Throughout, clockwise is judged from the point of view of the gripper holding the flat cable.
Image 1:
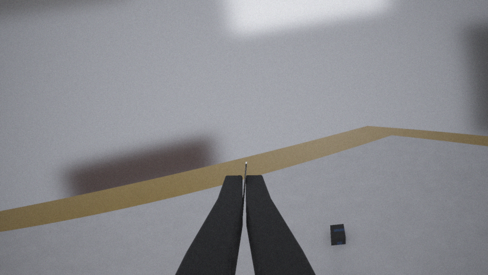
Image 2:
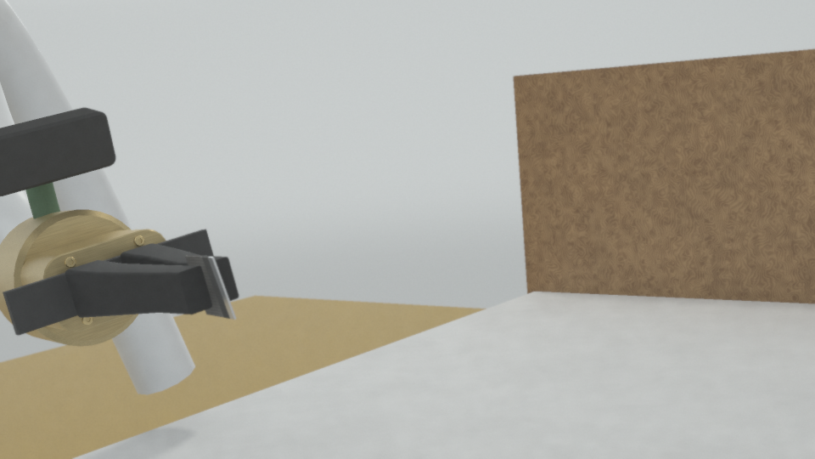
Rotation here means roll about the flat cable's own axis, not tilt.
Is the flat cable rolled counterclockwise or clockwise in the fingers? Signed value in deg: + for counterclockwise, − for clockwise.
-5
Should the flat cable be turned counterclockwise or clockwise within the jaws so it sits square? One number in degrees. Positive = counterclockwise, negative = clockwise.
5
